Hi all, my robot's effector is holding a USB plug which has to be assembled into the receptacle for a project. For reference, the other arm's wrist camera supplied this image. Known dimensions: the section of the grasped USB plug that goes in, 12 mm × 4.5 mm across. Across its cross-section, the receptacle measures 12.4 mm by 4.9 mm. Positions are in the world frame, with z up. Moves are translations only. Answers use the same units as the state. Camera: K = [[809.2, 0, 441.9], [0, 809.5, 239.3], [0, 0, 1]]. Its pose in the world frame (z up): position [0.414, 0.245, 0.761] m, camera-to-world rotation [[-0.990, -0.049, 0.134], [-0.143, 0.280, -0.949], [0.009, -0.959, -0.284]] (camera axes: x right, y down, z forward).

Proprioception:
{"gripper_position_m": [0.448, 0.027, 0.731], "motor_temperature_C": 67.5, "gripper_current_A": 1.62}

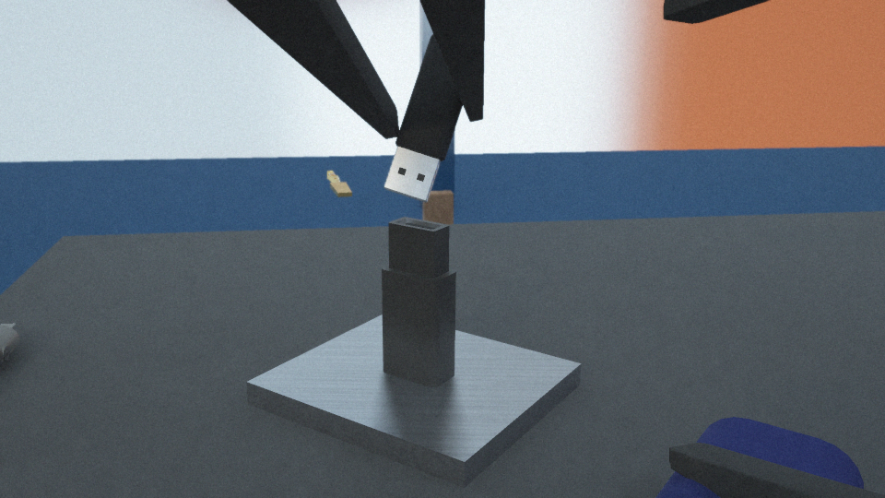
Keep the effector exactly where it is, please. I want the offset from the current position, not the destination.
[0.000, 0.000, 0.000]
